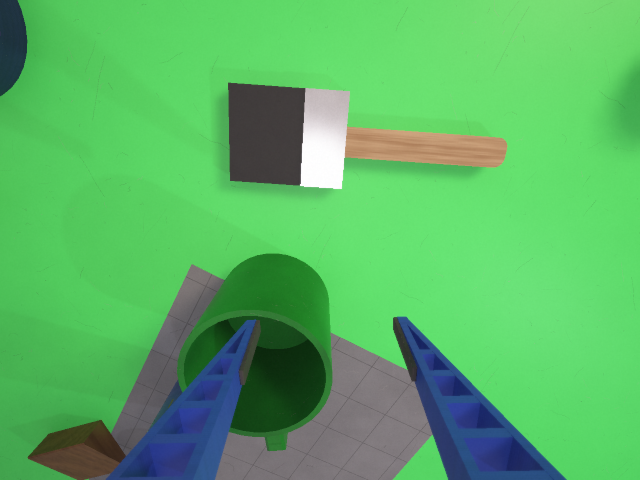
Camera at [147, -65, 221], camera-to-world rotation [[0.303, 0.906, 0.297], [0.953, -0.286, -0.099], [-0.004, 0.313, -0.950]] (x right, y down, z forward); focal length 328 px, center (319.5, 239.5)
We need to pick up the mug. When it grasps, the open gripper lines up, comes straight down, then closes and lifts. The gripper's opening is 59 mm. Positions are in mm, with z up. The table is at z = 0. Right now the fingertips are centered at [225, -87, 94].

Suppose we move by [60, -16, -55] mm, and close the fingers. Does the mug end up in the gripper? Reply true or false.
true

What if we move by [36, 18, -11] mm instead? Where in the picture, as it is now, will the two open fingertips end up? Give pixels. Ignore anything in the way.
[323, 363] and [441, 360]

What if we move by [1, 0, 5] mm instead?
[259, 334] and [396, 331]

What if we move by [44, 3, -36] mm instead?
[303, 351] and [403, 349]

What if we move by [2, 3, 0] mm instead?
[268, 326] and [400, 323]

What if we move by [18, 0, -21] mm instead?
[279, 332] and [392, 330]

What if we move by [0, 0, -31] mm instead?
[270, 293] and [380, 290]

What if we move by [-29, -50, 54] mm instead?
[20, 393] and [231, 389]

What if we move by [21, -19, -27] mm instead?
[251, 338] and [358, 336]
